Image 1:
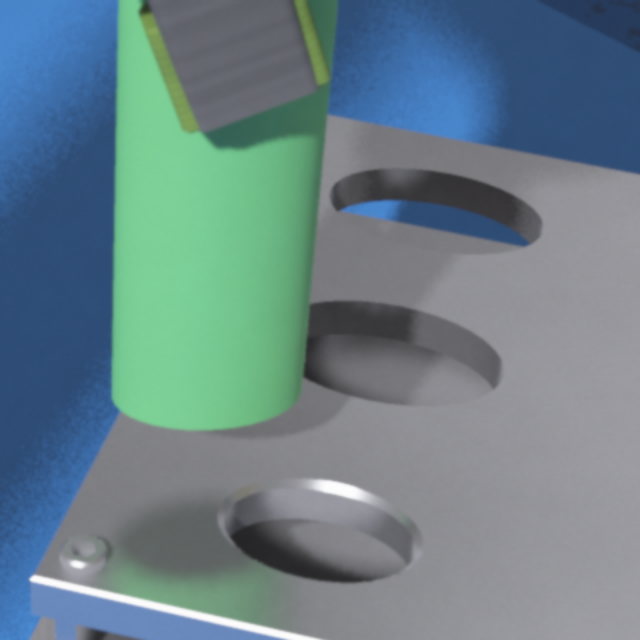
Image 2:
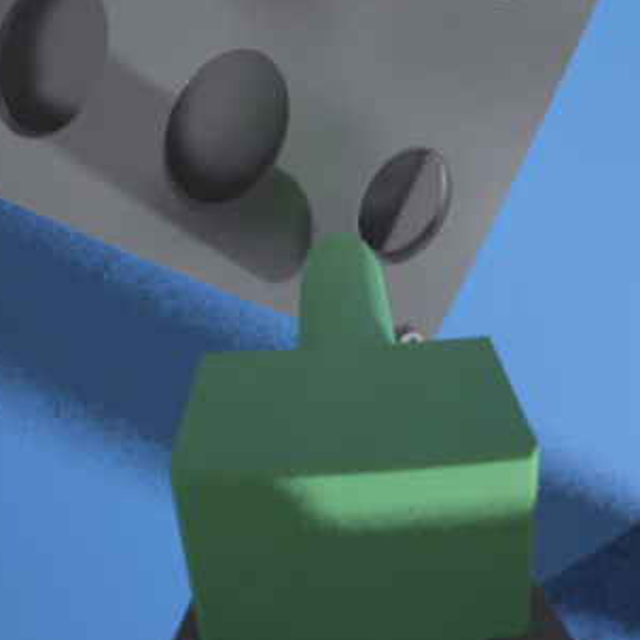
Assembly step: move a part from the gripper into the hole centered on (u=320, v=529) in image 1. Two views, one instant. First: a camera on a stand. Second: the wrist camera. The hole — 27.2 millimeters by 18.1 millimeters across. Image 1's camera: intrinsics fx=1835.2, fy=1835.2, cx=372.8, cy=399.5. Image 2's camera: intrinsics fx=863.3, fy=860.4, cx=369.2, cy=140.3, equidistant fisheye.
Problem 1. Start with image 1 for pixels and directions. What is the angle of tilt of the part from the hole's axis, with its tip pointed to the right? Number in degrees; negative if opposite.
-1
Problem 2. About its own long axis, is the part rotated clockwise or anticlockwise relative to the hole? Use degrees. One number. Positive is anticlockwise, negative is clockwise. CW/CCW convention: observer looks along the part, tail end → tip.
27
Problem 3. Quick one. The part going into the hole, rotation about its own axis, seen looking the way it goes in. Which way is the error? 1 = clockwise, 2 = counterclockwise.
2
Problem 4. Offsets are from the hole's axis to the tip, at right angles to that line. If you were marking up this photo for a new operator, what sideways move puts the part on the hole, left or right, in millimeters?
Right, 16.9 mm
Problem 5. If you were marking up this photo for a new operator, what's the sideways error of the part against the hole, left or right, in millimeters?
Left, 16.9 mm
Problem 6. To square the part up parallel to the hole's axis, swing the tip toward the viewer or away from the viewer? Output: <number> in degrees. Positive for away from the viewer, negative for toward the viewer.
3
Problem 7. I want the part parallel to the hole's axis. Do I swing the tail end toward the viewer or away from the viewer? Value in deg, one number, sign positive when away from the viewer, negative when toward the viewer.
-3
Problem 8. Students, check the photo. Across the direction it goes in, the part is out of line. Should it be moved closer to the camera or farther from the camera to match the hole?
Closer
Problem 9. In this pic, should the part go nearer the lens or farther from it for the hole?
Nearer
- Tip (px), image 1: x=207, y=391
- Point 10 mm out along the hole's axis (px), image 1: x=325, y=475
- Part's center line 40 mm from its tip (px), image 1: x=221, y=136
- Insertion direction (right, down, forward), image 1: [-0.09, 0.77, 0.63]
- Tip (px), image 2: x=342, y=291
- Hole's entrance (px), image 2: x=403, y=206
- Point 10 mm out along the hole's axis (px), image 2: x=409, y=219
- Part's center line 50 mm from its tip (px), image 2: x=349, y=403
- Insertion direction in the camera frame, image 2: [-0.09, -0.21, 0.97]
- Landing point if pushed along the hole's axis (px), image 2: x=338, y=268
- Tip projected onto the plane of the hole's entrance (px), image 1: x=204, y=467
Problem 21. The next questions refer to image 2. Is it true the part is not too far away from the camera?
No
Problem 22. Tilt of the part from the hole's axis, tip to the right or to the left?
Right
